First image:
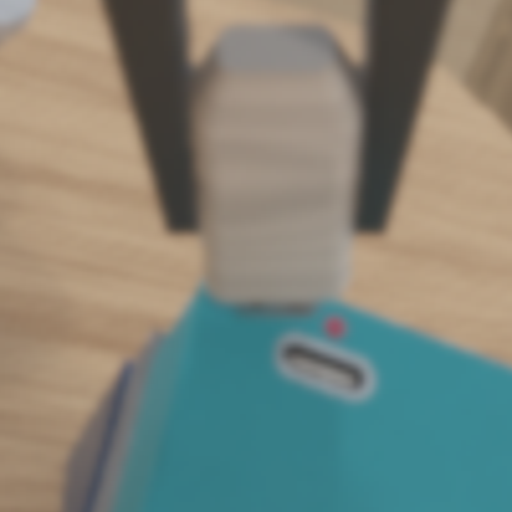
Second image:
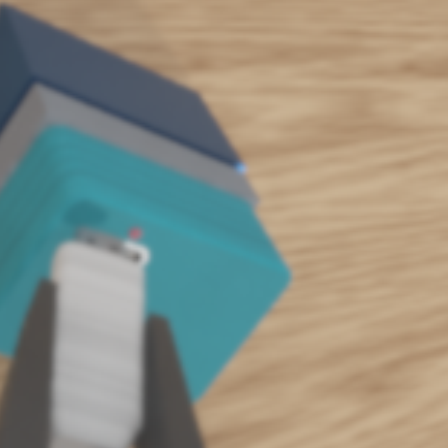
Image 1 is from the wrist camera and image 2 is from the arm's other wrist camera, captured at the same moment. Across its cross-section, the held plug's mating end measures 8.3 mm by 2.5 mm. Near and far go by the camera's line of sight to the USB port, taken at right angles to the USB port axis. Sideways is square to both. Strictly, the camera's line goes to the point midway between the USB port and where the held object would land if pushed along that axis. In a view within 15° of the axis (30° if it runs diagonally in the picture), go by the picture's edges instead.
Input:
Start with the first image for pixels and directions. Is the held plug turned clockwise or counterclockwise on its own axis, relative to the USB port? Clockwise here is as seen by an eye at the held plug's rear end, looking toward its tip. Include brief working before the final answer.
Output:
Across its tip, its midline runs from x=233, y=306 to x=319, y=305
Matched to the USB port, that would run from x=234, y=297 to x=318, y=315
So it's rolled about 14° counterclockwise
So: counterclockwise

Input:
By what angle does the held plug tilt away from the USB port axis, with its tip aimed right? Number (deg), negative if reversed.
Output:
15

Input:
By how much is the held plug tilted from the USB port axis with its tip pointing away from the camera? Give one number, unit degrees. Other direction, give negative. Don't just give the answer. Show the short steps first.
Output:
Tip at x=276, y=306
30 mm back along its center line: x=276, y=142
If it were straight, that would be at x=393, y=146
The difference has a component of 60.5 px toward the camera
At about 10.39 px/mm, that's 60.5 / 10.39 = 5.8 mm
Its rear end leans asin(5.8 / 30) = 11° that way, so its tip points away from the camera
So: 11

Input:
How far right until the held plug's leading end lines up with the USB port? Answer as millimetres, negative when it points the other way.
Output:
7.2

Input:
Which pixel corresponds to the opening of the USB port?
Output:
x=324, y=367

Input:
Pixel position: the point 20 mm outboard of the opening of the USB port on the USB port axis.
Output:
x=402, y=275

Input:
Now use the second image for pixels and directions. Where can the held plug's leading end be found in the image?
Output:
x=100, y=238

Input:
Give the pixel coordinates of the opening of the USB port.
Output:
x=119, y=253

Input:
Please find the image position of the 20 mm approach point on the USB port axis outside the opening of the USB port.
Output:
x=158, y=344

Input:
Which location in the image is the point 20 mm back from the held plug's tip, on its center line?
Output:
x=94, y=324

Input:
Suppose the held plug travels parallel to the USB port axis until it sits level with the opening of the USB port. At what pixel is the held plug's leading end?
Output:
x=95, y=227

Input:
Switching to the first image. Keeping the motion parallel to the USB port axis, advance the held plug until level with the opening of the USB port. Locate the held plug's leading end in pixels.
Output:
x=267, y=318

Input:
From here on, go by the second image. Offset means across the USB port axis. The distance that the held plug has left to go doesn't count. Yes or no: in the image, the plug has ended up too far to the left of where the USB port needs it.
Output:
Yes

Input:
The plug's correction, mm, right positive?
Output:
1.9 mm

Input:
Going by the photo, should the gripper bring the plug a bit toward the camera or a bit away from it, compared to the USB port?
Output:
A bit away from the camera, 6.9 mm.
